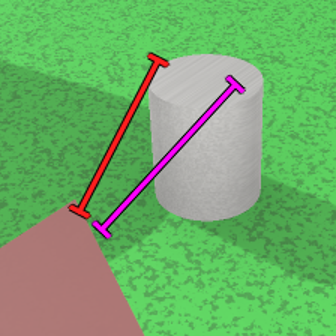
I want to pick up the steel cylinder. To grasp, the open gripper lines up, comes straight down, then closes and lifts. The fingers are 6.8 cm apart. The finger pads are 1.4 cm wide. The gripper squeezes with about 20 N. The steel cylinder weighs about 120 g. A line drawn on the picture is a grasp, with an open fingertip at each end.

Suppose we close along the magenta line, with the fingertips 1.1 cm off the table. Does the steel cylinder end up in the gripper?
Yes
